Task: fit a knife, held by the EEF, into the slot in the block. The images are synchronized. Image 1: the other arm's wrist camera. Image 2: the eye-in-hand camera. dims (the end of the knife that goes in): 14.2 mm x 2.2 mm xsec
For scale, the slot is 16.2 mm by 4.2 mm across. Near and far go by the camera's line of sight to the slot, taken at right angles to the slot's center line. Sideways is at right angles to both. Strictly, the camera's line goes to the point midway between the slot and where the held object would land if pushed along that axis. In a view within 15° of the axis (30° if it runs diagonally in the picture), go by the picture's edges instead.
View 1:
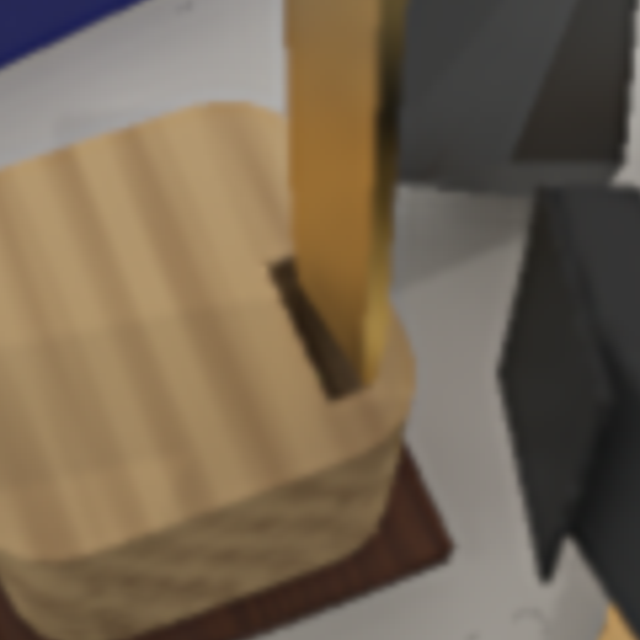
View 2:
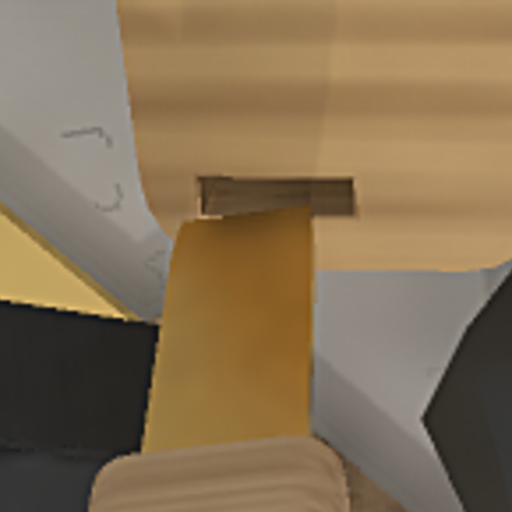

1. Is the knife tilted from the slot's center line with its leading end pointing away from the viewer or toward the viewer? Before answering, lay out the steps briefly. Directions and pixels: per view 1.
Leading end at [337, 331]
30 mm back along its center line: [339, 121]
If it were straight, that would be at [358, 154]
The difference has a component of 33.2 px away from the viewer
At about 10.56 px/mm, that's 33.2 / 10.56 = 3.1 mm
Its tail end leans asin(3.1 / 30) = 6° that way, so its leading end points toward the viewer
=> toward
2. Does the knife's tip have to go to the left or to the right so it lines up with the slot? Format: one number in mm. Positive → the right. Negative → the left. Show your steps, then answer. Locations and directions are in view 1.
Leading end at [337, 331], slot at [316, 324]
Gap along the axis ≈ 2.9 mm
Pushed straight in, it lands at [335, 344]
Its miss has a component of 20.8 px to the right
Scale that way ≈ 10.25 px/mm
Offset = 20.8 / 10.25 = 2.0 mm
=> -2.0
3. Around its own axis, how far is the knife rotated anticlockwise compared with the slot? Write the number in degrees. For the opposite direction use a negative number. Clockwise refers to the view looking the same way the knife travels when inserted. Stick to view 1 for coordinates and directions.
5
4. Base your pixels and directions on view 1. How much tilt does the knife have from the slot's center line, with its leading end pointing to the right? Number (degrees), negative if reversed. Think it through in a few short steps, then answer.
Leading end at [337, 331]
30 mm back along its center line: [339, 121]
If it were straight, that would be at [358, 154]
The difference has a component of 22.4 px to the left
At about 12.88 px/mm, that's 22.4 / 12.88 = 1.7 mm
Its tail end leans asin(1.7 / 30) = 3° that way, so its leading end points to the right
=> 3
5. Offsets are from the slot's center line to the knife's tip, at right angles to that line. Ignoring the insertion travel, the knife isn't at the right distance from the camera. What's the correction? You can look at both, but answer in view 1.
Move it farther from the camera.
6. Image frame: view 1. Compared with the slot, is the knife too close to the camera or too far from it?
Too close
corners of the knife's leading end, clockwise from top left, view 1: [299, 283], [309, 278], [376, 381], [365, 386]
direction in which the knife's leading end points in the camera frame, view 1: [0.07, 0.58, 0.81]
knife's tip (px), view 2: [247, 218]
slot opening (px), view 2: [276, 198]
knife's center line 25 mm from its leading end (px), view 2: [236, 335]
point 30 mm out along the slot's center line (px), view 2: [228, 340]
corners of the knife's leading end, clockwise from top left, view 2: [182, 221], [310, 204], [311, 215], [184, 231]
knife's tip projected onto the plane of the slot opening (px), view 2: [251, 206]
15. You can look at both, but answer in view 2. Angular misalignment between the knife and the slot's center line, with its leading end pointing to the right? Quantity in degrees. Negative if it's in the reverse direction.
-6
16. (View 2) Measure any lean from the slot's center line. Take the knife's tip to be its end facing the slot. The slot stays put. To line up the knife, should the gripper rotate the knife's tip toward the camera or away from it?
Rotate the tip 3° toward the camera.
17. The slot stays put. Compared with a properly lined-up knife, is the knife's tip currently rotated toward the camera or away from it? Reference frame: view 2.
The tip is rotated 3° away from the camera.
